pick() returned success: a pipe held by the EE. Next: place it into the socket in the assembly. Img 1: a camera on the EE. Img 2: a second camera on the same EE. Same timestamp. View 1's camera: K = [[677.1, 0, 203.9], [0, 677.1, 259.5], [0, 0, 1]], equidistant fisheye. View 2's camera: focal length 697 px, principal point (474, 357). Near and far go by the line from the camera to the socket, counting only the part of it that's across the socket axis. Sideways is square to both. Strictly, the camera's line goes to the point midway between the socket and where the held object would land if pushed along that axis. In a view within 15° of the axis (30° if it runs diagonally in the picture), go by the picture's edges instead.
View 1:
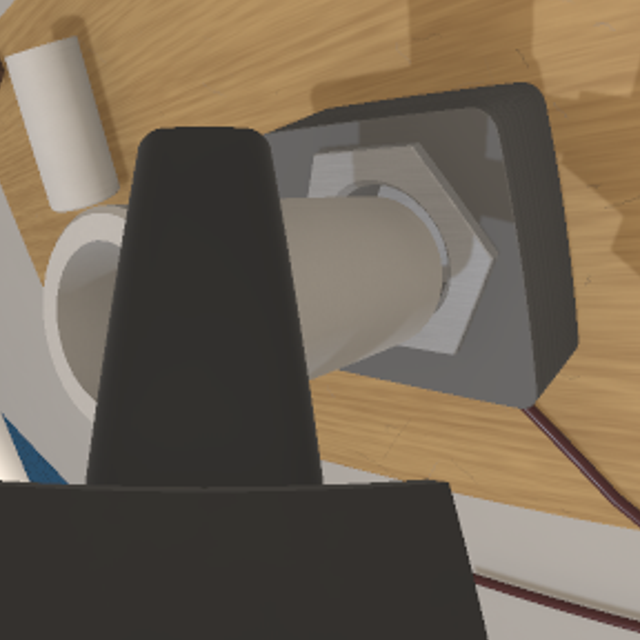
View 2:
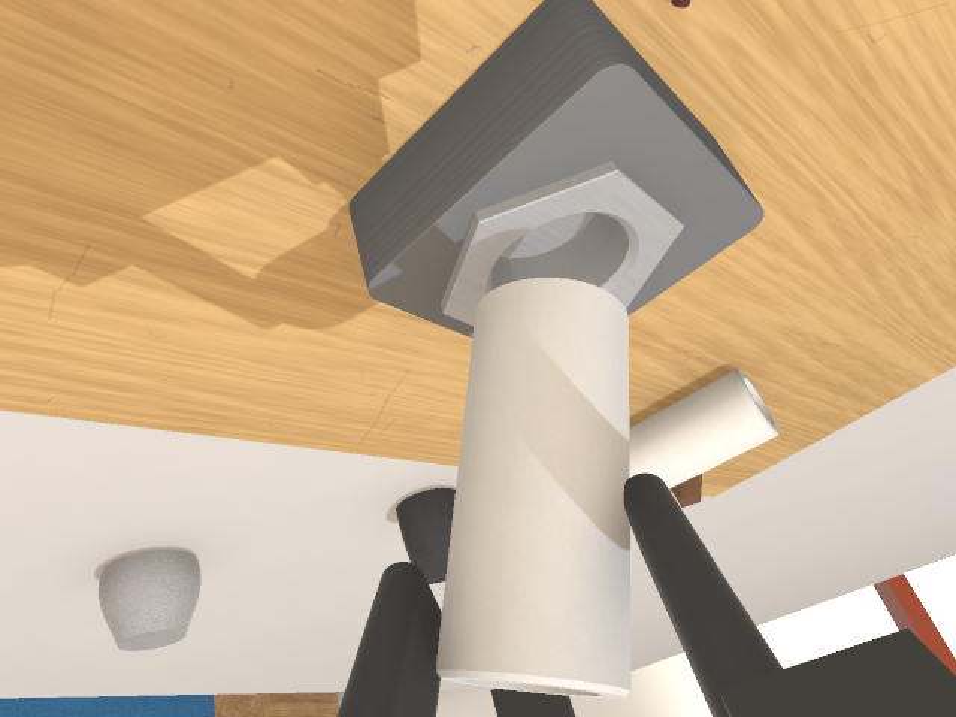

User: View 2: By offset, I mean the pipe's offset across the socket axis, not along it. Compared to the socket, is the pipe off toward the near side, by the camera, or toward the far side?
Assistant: Toward the near side, 8.7 mm.
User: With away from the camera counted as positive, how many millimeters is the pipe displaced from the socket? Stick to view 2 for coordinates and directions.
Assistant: -8.7 mm
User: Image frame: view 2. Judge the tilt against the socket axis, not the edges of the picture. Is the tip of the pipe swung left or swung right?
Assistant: It's swung right.
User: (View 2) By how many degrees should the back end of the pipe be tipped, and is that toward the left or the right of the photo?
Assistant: 21°, toward the right.
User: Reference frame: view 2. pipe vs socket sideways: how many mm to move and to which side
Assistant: 7.6 mm, right
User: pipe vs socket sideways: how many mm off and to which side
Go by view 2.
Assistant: 7.6 mm, left
